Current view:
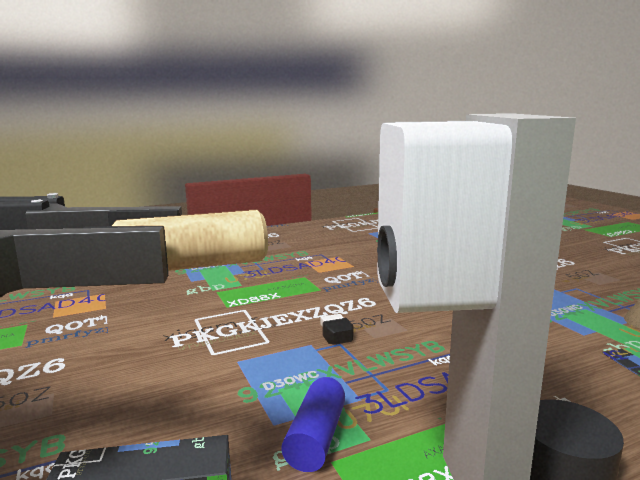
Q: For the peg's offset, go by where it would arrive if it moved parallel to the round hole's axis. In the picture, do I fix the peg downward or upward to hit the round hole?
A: Fix it downward in the picture.
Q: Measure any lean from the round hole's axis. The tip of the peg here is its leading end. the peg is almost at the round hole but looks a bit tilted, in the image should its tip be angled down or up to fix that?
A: its tip should be angled down.
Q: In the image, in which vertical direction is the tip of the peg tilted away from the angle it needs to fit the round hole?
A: Up
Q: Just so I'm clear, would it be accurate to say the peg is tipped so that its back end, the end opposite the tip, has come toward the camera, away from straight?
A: Yes
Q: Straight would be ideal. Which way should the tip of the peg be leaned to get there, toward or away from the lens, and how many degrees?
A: Toward the lens, 14.0°
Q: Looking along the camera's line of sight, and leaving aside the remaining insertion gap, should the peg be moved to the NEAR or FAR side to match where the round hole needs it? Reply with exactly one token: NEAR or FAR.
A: FAR
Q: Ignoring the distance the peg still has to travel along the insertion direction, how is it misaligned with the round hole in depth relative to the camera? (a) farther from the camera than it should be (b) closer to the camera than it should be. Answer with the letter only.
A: b
